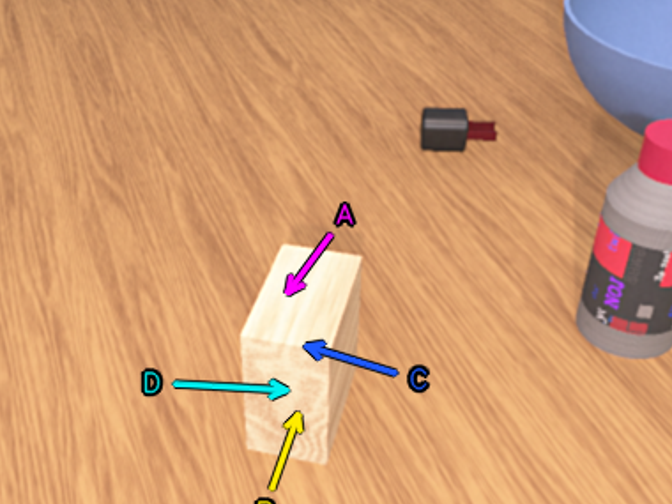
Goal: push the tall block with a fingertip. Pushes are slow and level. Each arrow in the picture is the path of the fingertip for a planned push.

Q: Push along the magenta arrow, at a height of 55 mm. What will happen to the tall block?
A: It slides, and turns counterclockwise by about 25° (seen from above).
